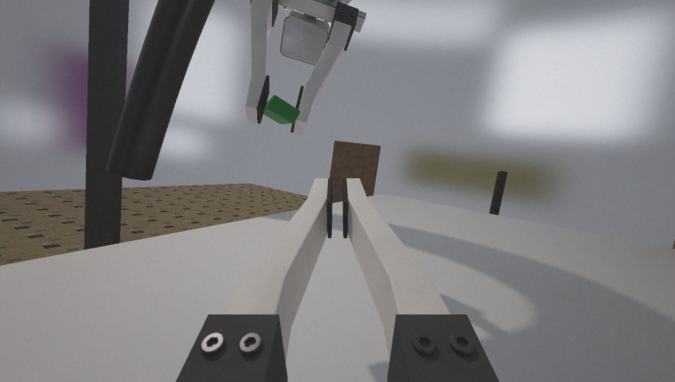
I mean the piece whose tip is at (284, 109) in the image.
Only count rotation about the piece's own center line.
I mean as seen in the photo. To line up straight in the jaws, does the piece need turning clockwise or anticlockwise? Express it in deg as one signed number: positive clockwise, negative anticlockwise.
-15.6

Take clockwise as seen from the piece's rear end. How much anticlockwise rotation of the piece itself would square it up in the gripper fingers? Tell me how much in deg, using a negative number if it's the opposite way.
-15.6
